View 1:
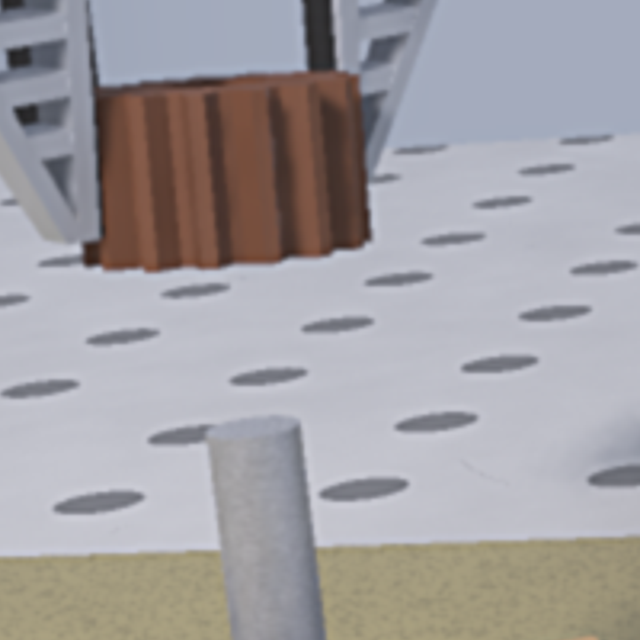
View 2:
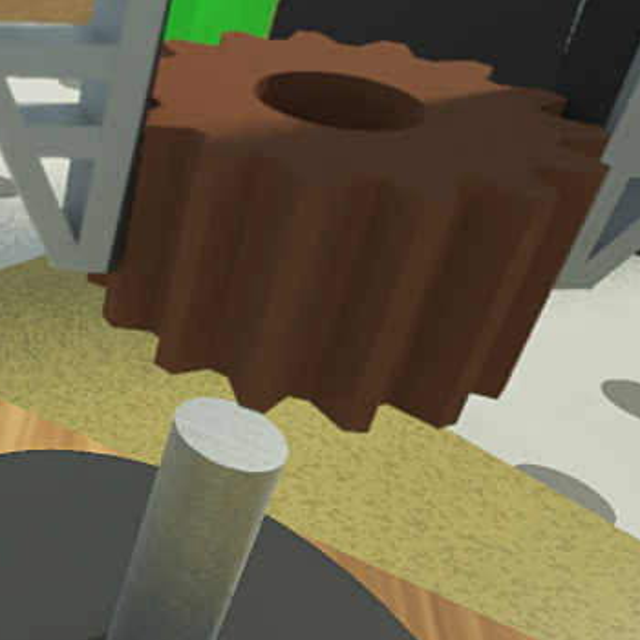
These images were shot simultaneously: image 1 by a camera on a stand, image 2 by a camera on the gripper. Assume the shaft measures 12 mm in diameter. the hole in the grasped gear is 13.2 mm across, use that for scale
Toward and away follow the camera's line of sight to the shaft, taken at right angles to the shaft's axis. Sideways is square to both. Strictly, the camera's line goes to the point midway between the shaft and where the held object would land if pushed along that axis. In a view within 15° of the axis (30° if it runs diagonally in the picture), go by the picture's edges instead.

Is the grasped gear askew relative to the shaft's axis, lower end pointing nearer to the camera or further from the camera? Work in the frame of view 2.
further
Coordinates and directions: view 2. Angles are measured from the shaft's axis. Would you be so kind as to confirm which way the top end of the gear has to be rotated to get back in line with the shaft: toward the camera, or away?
Away
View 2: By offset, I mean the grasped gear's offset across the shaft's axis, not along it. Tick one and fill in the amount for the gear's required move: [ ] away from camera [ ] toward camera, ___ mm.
Away from camera, 5.2 mm
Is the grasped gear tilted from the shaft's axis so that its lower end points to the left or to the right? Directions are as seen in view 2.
right
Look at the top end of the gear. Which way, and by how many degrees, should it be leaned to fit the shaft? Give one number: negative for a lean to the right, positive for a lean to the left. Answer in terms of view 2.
-2°
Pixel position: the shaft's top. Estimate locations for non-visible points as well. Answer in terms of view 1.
(253, 426)
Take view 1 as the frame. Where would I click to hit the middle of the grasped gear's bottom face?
(228, 252)
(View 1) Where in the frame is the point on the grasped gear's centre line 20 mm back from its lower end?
(215, 98)
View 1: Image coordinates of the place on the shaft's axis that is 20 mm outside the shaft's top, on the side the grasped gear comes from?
(234, 275)
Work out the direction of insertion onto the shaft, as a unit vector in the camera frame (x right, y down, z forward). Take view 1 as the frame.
[0.07, 0.98, 0.20]
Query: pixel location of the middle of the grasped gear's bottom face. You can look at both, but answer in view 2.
(278, 298)
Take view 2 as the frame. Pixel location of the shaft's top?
(230, 432)
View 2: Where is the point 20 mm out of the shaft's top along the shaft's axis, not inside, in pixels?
(278, 291)
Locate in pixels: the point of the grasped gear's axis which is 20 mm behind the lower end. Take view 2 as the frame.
(331, 118)
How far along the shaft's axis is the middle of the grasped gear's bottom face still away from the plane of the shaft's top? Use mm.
22.1 mm
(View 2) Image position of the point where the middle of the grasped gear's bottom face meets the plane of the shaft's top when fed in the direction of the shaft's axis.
(222, 459)
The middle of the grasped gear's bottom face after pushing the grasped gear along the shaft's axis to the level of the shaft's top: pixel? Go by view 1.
(249, 418)
